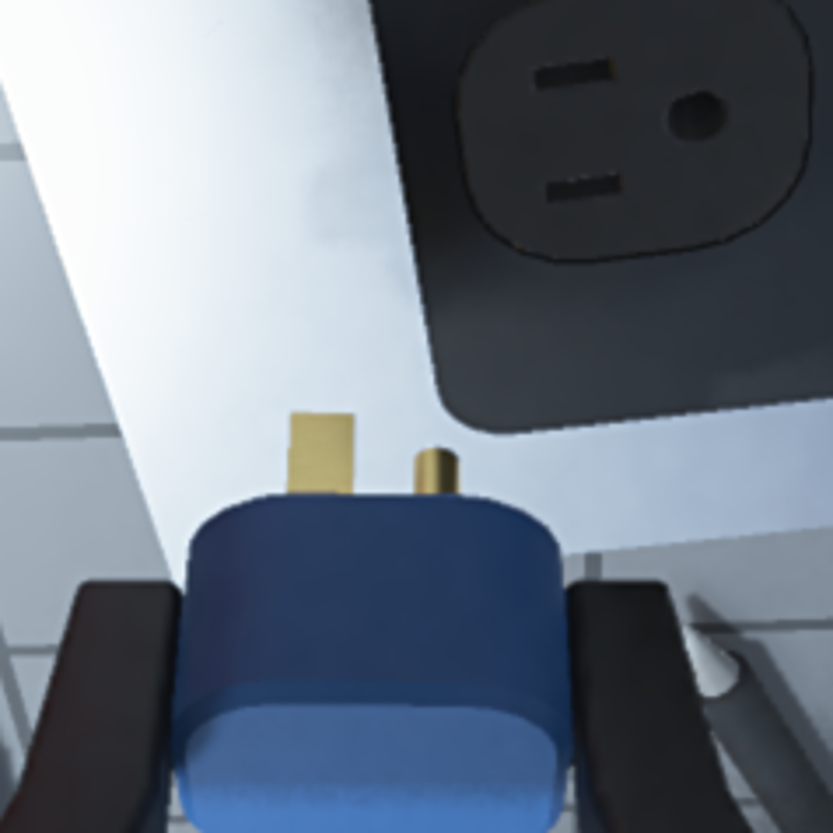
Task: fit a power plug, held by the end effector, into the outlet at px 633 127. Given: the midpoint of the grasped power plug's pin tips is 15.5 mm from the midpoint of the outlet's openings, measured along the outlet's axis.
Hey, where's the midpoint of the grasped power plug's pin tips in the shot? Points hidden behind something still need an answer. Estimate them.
(376, 458)
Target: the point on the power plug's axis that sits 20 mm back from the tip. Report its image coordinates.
(374, 624)
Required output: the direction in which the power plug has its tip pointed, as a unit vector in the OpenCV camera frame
[0.02, -0.80, 0.60]
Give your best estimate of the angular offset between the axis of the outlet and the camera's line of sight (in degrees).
35
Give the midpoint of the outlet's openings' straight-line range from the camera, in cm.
18.3 cm
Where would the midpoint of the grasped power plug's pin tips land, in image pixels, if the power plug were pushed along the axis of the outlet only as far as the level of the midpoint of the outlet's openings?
(376, 354)
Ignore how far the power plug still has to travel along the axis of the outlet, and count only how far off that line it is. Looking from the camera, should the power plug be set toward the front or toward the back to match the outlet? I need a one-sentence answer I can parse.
It should be set toward the front.
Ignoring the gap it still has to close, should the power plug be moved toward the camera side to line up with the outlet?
Yes
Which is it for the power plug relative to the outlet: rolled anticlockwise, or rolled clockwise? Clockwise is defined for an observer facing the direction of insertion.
Clockwise
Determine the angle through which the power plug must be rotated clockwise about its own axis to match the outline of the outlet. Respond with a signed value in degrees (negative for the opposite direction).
-9
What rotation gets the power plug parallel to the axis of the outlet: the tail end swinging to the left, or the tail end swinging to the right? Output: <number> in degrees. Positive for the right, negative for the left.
+1
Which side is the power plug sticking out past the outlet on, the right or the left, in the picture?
left
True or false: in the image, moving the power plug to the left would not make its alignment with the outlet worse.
False
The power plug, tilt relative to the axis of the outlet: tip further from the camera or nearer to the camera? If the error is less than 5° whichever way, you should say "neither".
Nearer
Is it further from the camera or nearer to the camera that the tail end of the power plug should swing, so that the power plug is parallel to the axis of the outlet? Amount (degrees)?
6° nearer
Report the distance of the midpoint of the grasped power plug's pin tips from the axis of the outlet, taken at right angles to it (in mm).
36.4
